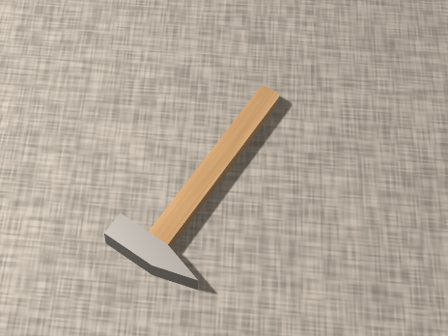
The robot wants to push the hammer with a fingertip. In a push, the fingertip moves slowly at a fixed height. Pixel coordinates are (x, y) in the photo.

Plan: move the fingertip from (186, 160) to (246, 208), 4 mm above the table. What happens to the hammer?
It slides, and turns clockwise by about 35° (seen from above).
